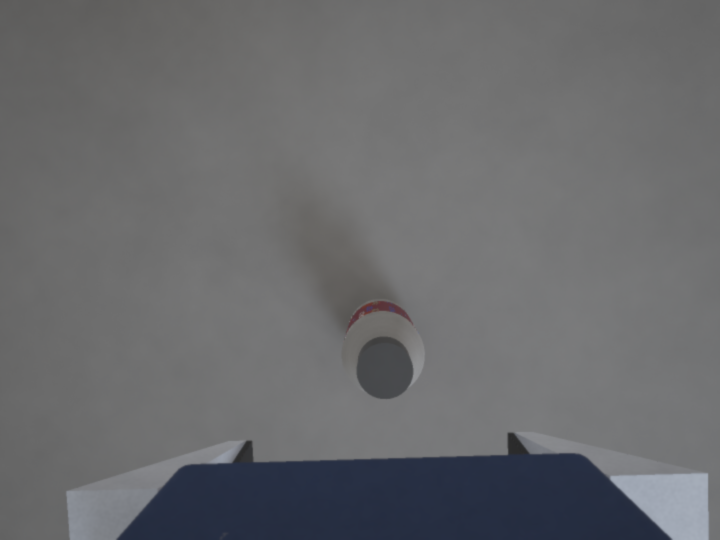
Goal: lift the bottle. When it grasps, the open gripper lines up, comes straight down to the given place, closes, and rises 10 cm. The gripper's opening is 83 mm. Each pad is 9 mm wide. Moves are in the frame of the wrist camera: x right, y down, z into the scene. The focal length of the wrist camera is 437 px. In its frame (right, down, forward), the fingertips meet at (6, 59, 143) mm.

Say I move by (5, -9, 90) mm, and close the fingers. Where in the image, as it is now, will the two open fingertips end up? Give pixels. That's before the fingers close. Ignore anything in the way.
(304, 365) and (460, 359)

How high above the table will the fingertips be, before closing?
91 mm

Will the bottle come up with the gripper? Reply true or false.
true
